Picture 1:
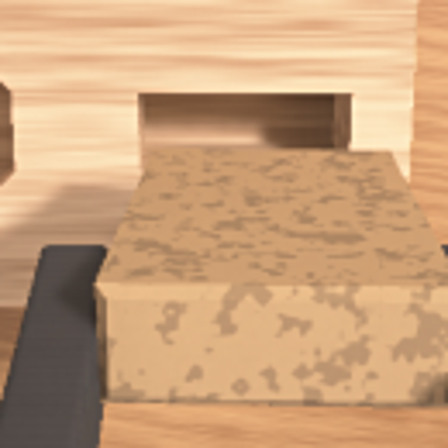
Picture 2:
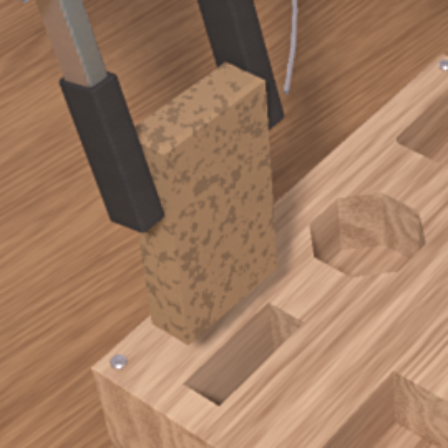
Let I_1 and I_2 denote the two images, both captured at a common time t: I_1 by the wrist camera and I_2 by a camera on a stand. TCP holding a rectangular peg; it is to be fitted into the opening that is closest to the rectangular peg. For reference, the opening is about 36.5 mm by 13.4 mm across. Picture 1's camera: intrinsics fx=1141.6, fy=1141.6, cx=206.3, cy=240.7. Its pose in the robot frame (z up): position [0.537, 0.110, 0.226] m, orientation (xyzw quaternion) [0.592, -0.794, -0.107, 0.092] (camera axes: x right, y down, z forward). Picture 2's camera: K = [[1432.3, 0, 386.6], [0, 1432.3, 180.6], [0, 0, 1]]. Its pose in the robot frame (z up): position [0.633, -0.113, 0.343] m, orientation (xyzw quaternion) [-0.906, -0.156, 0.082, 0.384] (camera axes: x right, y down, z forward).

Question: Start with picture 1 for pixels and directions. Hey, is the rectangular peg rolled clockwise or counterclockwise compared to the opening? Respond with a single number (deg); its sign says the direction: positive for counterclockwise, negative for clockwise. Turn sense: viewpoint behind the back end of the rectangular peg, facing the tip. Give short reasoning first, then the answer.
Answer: Across its tip, its midline runs from (162, 187) to (379, 189)
Matched to the opening, that would run from (162, 187) to (379, 190)
So it's rolled about 0°
So: 0

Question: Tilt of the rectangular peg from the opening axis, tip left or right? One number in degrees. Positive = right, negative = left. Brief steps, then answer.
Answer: Tip at (270, 188)
50 mm back along its center line: (274, 296)
If it were straight, that would be at (302, 293)
The difference has a component of 27.8 px left
At about 8.9 px/mm, that's 27.8 / 8.9 = 3.1 mm
Its back end leans asin(3.1 / 50) = 4° that way, so its tip points right
So: 4

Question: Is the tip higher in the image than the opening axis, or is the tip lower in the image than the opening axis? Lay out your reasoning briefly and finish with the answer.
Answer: Tip at (270, 188), opening at (245, 131)
Gap along the axis ≈ 22.3 mm
Pushed straight in, it lands at (261, 158)
Its miss has a component of 27.2 px toward the bottom of the picture
Scale that way ≈ 5.71 px/mm
Offset = 27.2 / 5.71 = 4.8 mm
So: Lower

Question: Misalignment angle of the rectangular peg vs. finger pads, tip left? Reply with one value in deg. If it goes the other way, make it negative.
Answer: -3

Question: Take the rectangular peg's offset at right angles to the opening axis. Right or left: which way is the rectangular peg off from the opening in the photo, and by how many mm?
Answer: Right, 2.8 mm

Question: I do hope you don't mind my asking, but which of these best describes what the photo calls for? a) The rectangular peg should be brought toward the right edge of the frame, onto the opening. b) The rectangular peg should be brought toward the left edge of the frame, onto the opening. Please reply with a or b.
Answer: b
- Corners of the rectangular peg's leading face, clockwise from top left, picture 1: (161, 154), (381, 156), (378, 222), (162, 220)
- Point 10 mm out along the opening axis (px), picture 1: (248, 142)
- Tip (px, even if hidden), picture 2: (216, 298)
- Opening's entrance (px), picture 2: (244, 352)
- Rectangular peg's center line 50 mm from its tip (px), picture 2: (201, 155)
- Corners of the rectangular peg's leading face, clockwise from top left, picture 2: (158, 326), (242, 256), (271, 271), (188, 344)
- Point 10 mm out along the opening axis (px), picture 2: (241, 329)
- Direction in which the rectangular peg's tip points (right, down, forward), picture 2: [0.00, 0.76, 0.65]
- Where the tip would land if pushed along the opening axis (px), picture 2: (225, 351)
